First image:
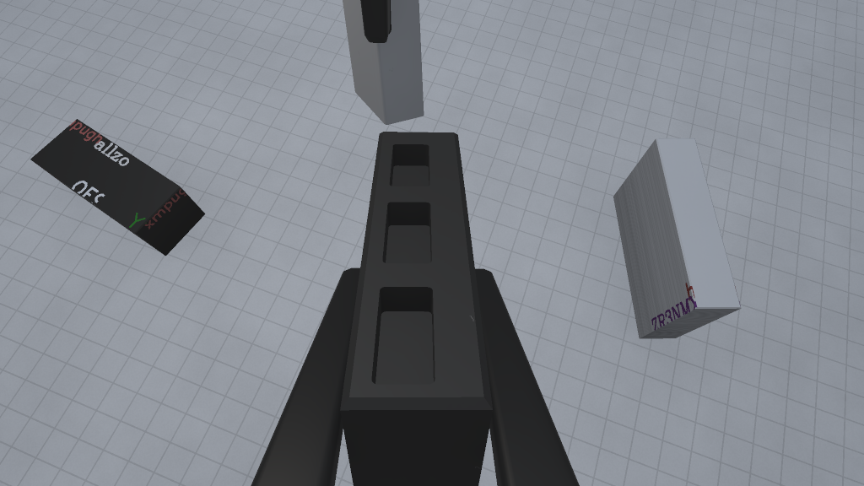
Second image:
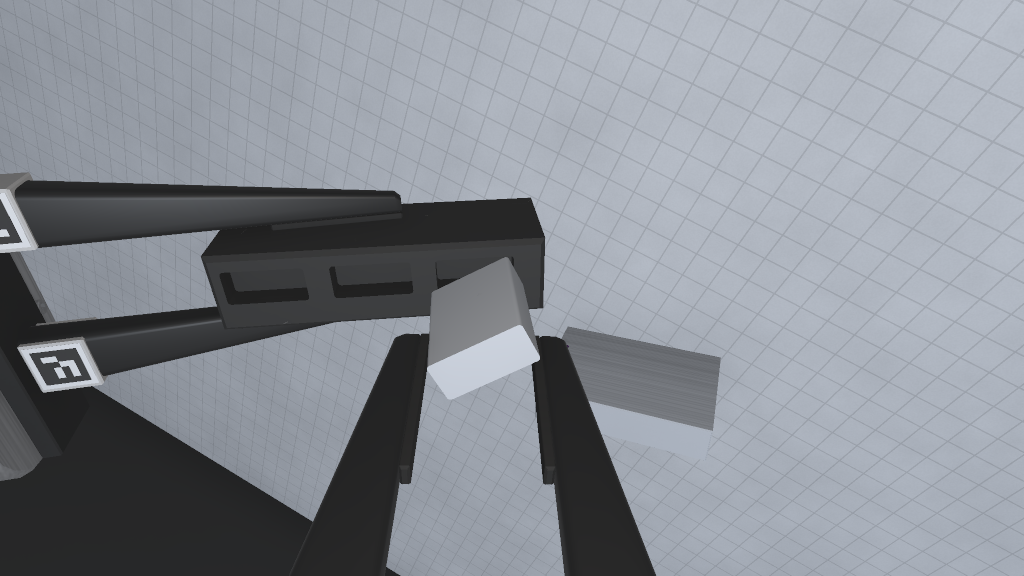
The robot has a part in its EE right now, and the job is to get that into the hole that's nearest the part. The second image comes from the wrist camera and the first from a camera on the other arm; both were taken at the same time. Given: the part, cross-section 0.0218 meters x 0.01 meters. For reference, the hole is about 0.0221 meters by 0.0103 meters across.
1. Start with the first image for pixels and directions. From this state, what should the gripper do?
Swing the part's back end 3.1° right, pivoting on its leading end. Roll it 25.1° clockwise, as seen from its back end. Move the part 5.5 mm right. Then push it straight in.
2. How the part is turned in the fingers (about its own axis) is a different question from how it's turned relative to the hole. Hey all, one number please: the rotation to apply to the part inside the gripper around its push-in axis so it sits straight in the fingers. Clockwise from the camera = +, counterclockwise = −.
28.2°
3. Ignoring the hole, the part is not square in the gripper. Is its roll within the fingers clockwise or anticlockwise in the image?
Anticlockwise
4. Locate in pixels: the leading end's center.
(387, 102)
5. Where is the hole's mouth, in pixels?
(410, 164)
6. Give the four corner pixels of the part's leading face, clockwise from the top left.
(354, 91), (389, 83), (425, 115), (385, 125)
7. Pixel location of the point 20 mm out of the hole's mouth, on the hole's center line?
(410, 92)
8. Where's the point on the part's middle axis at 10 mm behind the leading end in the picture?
(384, 62)
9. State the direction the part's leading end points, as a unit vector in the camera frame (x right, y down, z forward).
[0.03, 0.76, 0.65]
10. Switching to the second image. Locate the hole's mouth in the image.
(475, 274)
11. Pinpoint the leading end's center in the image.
(477, 290)
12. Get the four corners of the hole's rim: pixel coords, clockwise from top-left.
(435, 260), (513, 256), (514, 287), (437, 292)
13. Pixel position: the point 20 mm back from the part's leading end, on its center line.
(481, 332)
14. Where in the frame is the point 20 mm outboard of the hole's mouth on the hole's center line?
(479, 313)
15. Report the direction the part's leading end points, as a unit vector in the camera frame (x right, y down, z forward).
[-0.09, -0.48, 0.87]
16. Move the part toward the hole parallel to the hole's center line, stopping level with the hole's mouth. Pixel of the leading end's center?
(473, 257)
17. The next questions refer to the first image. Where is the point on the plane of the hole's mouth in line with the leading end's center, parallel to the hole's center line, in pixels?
(390, 164)
